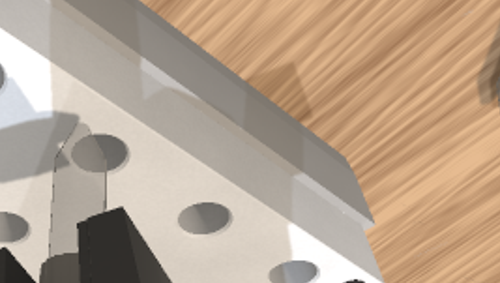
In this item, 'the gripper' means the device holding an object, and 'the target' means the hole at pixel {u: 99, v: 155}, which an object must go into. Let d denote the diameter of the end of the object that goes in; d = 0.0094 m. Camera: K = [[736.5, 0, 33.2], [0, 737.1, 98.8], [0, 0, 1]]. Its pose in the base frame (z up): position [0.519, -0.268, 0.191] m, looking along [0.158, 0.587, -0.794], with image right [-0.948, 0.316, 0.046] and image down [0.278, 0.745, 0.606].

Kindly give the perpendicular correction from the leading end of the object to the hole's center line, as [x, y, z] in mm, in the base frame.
[-0.5, 11.5, -0.6]

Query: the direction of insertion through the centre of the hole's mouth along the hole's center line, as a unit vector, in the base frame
[-0.08, -0.05, -1.00]

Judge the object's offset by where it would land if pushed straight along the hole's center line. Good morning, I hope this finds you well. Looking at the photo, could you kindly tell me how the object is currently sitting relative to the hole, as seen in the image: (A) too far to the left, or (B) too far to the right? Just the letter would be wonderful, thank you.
A

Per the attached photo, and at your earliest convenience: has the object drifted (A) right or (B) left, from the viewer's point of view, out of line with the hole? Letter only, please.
B

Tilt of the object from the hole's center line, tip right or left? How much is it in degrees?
Right, 3.6 degrees

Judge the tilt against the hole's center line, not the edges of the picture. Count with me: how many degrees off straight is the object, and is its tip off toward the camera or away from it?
6.6 degrees, toward the camera.

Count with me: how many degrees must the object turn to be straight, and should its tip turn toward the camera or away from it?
6.6 degrees, away from the camera.

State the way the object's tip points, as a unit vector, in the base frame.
[-0.17, -0.15, -0.97]

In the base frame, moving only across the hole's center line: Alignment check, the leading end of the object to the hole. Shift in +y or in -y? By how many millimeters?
+y, 11.5 mm

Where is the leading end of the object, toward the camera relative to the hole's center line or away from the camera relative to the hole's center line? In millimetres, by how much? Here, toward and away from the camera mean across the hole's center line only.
Toward, 11.1 mm
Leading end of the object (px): [81, 126]
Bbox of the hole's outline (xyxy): [71, 136, 126, 174]
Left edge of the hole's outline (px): [71, 157]
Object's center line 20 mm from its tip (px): [78, 216]
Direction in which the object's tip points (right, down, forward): [0.07, -0.75, 0.66]
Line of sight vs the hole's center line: 46.2 degrees
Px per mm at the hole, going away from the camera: 3.5
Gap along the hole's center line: 2.7 mm
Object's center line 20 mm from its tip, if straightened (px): [85, 208]
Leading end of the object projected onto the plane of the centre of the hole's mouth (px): [81, 116]
